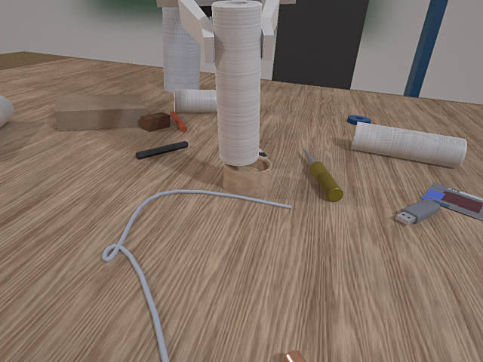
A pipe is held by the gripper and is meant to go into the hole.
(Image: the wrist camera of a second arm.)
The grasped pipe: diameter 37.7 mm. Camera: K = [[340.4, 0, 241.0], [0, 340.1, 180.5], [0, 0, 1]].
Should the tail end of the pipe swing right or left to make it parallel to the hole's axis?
right
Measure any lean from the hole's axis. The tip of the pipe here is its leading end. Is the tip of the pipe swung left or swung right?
It's swung right.
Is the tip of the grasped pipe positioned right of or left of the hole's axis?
left
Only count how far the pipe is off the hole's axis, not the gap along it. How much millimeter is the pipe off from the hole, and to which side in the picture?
9.6 mm to the left
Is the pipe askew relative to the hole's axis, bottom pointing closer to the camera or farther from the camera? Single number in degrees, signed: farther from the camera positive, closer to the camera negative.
7
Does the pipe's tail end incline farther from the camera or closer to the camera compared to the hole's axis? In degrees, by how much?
closer, 7 degrees
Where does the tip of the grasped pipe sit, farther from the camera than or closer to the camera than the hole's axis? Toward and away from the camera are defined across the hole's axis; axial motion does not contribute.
closer
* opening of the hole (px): (248, 162)
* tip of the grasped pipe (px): (239, 155)
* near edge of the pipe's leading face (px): (238, 165)
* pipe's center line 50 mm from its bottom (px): (238, 106)
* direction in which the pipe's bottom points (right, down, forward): [0.01, 0.83, 0.55]
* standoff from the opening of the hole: 0.0100 m
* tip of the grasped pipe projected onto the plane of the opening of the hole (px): (238, 165)
